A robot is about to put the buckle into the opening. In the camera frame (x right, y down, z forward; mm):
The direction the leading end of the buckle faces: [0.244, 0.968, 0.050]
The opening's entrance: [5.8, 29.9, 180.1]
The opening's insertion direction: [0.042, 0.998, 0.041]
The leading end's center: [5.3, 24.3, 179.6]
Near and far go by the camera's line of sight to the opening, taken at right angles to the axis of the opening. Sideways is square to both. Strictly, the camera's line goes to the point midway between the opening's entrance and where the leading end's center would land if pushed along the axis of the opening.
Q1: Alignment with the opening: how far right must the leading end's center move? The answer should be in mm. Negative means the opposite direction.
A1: 0.3
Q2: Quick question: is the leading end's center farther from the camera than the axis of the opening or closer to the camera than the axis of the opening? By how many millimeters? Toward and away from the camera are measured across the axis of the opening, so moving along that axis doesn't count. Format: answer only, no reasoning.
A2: closer, 0.2 mm
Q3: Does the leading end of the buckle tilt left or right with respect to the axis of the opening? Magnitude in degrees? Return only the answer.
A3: right, 12°
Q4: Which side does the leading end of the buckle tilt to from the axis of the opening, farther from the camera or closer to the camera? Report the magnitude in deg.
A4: farther, 1°
